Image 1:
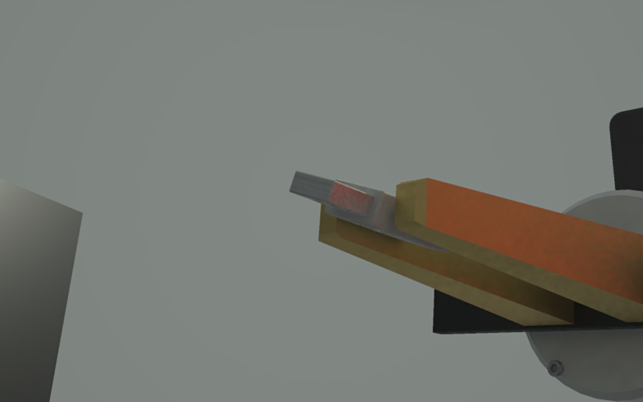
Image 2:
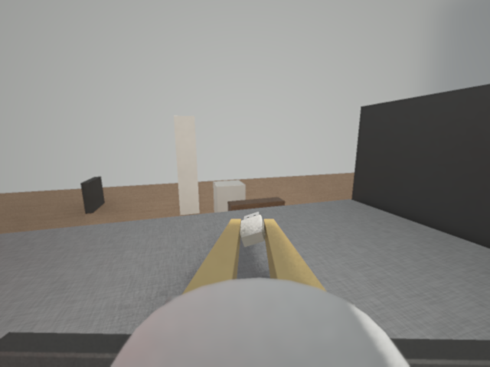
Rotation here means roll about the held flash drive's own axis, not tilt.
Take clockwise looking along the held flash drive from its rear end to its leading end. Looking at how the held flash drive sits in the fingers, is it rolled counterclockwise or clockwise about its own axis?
Counterclockwise
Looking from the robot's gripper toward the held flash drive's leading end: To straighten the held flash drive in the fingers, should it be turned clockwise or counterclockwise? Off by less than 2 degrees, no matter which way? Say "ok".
Clockwise
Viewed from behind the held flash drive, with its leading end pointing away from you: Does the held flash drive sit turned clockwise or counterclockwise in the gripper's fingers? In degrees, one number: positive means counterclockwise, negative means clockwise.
18.9
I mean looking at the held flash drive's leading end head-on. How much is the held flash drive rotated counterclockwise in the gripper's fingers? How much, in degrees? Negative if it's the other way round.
-18.9
